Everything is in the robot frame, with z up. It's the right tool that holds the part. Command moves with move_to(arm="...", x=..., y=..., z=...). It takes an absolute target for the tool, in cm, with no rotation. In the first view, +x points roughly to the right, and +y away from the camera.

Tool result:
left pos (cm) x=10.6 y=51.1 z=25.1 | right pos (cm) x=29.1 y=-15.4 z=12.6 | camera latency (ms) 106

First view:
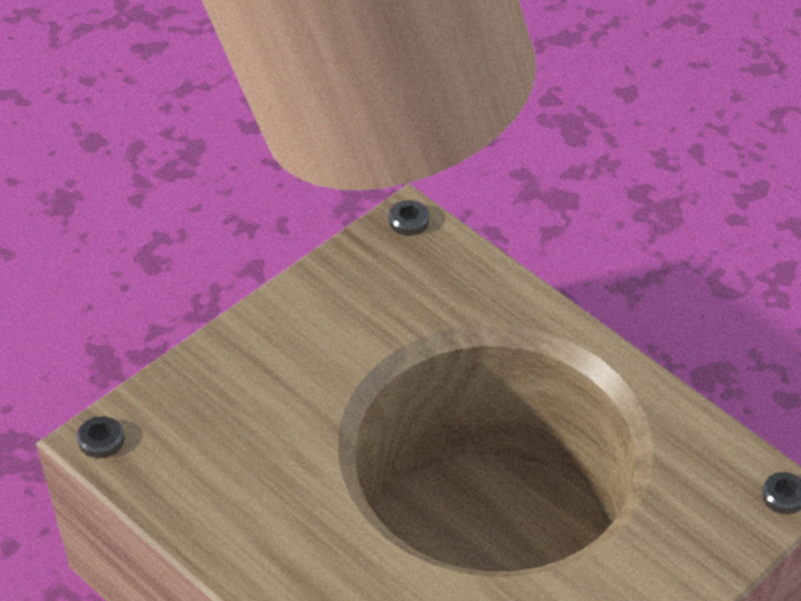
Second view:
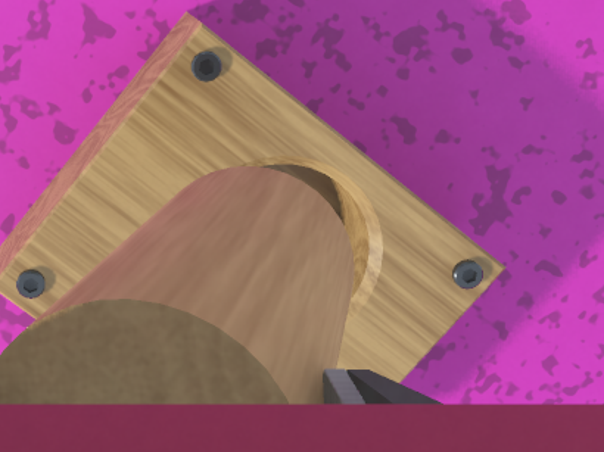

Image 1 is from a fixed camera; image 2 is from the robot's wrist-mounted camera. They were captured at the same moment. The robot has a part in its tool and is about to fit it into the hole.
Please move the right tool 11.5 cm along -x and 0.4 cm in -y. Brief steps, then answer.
Now at x=29.1 y=-15.4 z=12.6
Move by x=-11.5 y=-0.4 z=0.0
x: 29.1 - 11.5 = 17.6
y: -15.4 - 0.4 = -15.8
z: 12.6 + 0.0 = 12.6
Answer: move_to(arm="right", x=17.6, y=-15.8, z=12.6)

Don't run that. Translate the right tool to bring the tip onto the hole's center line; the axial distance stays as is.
move_to(arm="right", x=30.4, y=-16.6, z=12.6)
